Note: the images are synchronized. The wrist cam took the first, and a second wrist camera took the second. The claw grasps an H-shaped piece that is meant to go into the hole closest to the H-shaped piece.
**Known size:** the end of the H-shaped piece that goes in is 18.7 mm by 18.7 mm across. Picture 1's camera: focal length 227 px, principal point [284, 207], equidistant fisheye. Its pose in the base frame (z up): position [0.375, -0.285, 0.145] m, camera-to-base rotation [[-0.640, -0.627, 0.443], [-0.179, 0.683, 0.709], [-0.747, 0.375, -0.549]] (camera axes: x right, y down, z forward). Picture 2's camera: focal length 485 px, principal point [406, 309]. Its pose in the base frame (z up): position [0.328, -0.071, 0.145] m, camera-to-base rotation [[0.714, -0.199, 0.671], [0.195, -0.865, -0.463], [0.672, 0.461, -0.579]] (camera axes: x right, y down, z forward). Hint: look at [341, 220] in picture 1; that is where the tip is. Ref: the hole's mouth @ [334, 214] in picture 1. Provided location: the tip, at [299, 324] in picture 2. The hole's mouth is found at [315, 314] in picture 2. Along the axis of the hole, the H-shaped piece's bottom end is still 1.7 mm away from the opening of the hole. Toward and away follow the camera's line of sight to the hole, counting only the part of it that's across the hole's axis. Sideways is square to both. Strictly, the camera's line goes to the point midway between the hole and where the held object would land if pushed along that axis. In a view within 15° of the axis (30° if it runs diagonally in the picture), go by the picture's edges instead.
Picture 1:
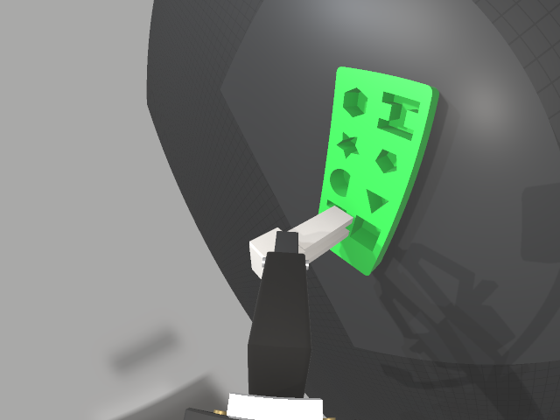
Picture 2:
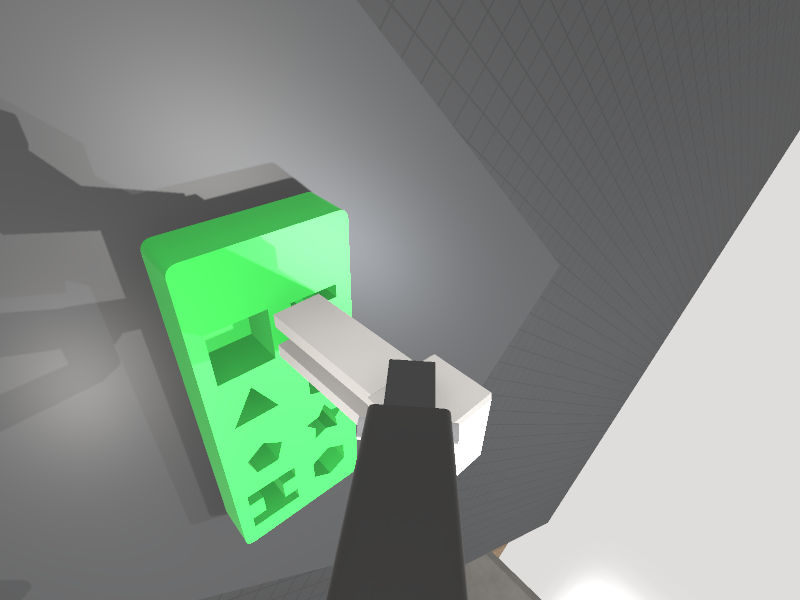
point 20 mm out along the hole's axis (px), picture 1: [318, 225]
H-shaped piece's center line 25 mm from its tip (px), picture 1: [319, 234]
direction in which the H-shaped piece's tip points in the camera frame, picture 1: [0.77, -0.36, 0.52]
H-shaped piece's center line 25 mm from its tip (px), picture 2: [342, 359]
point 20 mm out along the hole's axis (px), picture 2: [348, 341]
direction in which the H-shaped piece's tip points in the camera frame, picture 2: [-0.70, -0.44, 0.56]
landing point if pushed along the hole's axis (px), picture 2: [296, 322]
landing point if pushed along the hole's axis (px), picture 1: [342, 220]
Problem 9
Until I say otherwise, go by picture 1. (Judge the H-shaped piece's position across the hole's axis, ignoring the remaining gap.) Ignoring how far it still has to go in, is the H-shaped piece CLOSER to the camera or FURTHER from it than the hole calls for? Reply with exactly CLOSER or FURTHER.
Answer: CLOSER
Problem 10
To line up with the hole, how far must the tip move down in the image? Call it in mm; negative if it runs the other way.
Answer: -7.0
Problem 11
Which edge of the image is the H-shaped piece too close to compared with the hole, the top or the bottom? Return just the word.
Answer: bottom
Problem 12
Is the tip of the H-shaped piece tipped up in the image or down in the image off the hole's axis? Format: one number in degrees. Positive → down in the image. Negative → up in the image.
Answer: 2
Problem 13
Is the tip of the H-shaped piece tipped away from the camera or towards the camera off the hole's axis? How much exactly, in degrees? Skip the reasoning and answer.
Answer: 1 deg towards
